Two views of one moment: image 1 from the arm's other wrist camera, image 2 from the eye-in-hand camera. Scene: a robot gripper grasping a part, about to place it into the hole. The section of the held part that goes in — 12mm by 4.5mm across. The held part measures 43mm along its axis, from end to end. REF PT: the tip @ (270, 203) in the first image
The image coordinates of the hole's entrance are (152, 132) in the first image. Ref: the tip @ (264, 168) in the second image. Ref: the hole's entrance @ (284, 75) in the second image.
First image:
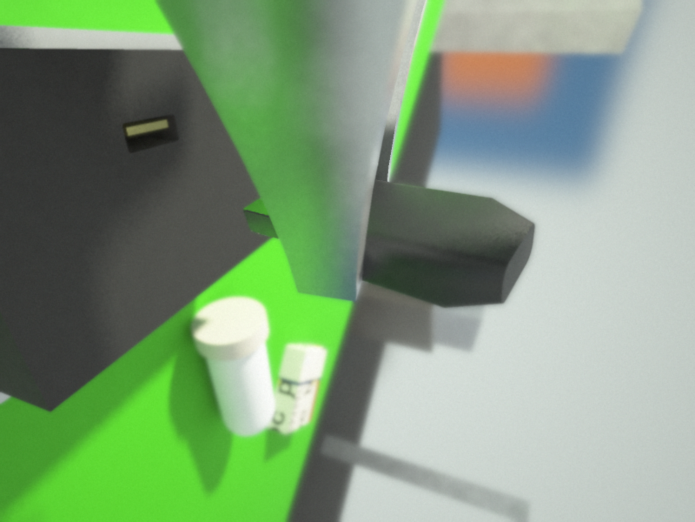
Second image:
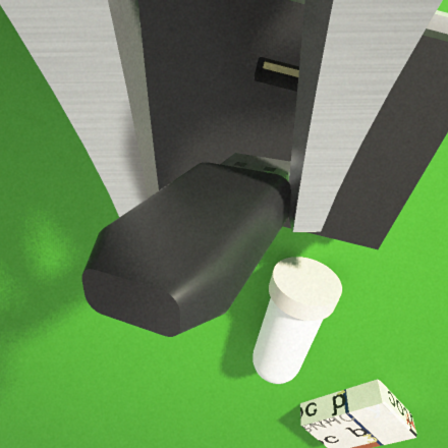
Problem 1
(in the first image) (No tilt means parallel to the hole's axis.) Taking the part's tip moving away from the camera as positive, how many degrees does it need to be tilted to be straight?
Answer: -18°
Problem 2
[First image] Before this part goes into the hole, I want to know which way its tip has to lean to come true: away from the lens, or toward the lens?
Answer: Toward the lens
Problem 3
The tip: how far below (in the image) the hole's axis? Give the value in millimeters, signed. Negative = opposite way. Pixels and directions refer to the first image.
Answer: 10.1
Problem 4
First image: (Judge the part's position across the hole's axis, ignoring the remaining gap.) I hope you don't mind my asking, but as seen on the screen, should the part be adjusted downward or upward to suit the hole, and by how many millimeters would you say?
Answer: Upward, 10.1 mm
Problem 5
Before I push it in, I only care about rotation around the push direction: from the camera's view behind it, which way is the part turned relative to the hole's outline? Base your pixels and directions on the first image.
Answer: Counterclockwise
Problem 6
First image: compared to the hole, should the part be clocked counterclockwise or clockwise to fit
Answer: clockwise
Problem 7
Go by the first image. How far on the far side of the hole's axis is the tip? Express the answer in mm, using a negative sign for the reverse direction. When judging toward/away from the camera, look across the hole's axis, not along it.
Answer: 2.8
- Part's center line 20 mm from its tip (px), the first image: (361, 225)
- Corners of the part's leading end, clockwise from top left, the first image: (241, 208), (290, 177), (296, 199), (250, 231)
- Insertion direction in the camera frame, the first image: [-0.94, -0.17, 0.30]
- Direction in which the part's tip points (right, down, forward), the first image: [-0.79, -0.24, 0.56]
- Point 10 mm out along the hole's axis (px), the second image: (284, 89)
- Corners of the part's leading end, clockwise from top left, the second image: (234, 152), (297, 162), (294, 185), (233, 175)
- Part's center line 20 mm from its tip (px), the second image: (220, 211)
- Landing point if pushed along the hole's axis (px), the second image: (268, 121)
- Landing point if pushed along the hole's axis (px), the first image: (163, 188)
